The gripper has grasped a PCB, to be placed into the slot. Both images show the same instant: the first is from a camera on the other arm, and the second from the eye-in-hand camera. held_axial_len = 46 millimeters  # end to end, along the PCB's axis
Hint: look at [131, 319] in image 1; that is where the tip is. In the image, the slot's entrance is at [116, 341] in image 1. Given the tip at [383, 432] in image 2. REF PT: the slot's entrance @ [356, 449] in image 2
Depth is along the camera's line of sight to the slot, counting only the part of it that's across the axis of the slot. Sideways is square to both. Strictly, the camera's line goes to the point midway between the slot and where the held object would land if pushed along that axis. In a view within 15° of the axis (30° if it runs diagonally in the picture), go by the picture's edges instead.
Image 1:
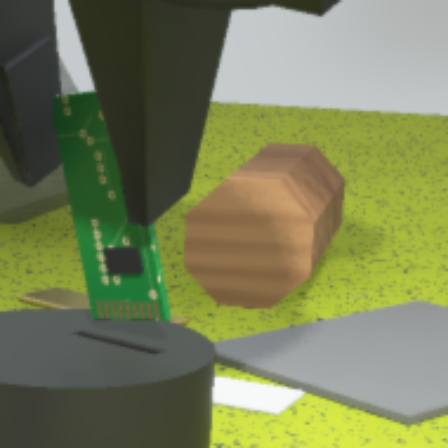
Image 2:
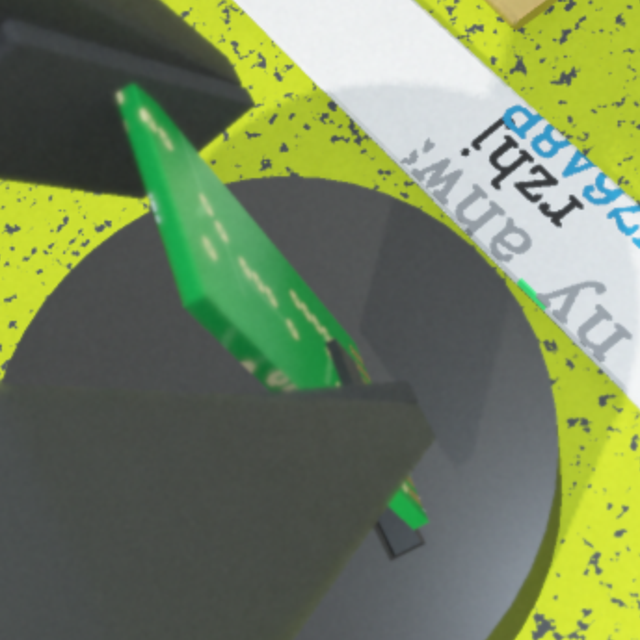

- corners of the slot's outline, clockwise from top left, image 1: [70, 332], [80, 330], [163, 350], [154, 353]
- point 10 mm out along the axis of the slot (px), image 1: [117, 293]
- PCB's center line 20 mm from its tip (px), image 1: [112, 222]
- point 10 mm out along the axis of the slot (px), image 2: [338, 421]
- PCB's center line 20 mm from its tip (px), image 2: [303, 344]
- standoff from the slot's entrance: 4.3 mm
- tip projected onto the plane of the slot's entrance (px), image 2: [390, 444]
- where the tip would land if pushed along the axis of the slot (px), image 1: [130, 339]
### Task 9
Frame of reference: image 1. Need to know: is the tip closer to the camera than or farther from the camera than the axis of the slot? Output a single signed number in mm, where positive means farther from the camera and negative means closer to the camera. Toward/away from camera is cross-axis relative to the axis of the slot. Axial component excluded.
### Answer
+1.8
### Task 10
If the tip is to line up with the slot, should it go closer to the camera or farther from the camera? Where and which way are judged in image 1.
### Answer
closer
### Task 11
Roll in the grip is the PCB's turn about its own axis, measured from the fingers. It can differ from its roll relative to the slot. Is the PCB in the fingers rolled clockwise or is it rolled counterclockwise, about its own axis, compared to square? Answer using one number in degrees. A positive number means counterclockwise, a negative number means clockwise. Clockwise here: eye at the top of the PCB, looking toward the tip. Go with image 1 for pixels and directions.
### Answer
-3
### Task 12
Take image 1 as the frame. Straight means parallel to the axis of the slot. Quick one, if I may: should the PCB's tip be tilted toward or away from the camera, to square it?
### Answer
Away
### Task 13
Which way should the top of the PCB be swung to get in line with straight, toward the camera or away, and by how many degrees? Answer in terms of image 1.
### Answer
Toward the camera, 2°
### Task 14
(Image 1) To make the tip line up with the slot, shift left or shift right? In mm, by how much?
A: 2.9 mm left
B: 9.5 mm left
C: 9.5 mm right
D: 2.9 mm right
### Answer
A
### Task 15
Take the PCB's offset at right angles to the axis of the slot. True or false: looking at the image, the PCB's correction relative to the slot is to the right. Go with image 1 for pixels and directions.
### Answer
False
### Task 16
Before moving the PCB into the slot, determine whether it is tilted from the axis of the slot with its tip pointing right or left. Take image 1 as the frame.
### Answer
right
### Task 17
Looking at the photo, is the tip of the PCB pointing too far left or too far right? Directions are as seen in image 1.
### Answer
It's pointing too far right.
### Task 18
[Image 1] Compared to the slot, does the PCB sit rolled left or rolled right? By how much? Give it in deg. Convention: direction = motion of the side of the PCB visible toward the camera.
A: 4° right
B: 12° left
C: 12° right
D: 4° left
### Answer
D
